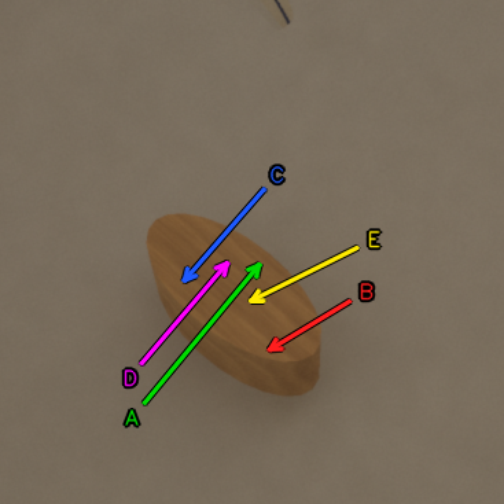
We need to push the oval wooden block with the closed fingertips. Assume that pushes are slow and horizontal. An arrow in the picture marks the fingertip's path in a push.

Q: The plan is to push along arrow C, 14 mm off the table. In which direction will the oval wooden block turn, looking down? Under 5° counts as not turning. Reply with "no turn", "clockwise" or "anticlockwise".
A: anticlockwise
